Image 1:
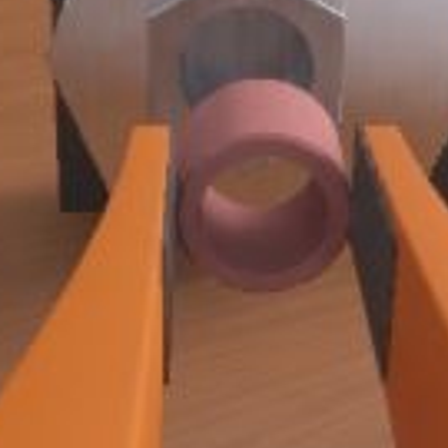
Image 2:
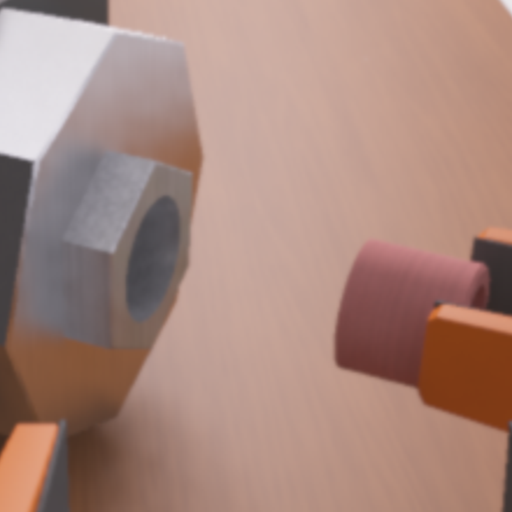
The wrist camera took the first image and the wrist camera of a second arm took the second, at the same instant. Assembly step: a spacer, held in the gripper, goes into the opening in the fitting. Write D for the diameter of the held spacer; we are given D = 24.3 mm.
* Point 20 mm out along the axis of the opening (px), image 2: [250, 283]
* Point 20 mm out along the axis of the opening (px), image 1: [250, 111]
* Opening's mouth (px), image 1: [246, 71]
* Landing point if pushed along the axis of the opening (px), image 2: [155, 254]
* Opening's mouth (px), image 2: [153, 259]
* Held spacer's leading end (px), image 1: [258, 155]
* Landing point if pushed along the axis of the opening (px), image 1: [249, 66]
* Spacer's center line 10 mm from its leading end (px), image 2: [409, 317]
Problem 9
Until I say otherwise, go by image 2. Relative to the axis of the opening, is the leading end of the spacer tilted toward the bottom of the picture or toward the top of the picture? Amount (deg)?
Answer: 0°
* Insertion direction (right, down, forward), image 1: [0.01, -0.36, 0.93]
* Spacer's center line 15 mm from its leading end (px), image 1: [262, 197]
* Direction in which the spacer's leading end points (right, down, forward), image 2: [-0.91, -0.26, 0.32]
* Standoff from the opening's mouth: 41 mm
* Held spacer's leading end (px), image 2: [356, 304]
